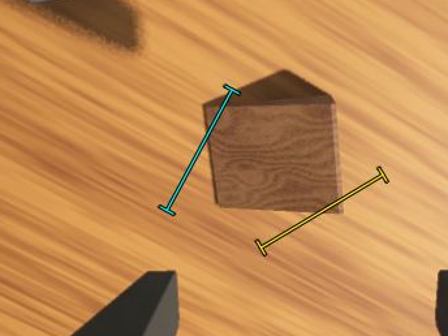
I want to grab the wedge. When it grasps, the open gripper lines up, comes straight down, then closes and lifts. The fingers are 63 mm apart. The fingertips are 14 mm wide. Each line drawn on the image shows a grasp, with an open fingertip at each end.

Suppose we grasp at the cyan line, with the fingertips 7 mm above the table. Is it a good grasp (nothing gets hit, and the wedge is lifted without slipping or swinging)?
No.
